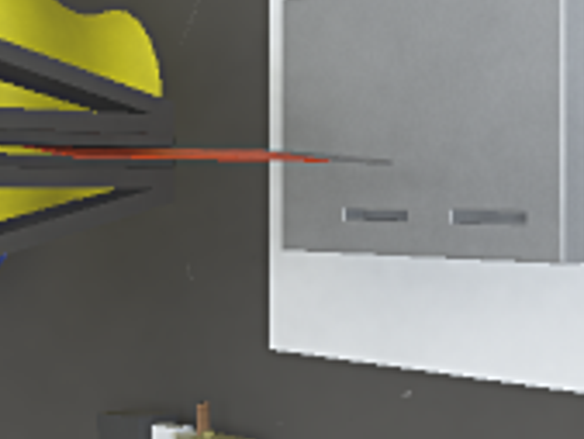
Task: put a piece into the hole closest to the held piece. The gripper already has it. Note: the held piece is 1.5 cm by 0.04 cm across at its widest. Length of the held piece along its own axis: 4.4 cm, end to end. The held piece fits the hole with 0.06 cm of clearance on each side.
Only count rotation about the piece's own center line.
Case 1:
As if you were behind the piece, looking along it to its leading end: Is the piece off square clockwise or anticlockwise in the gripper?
Clockwise
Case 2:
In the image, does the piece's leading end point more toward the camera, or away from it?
Away
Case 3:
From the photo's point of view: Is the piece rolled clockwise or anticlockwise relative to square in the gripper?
Clockwise
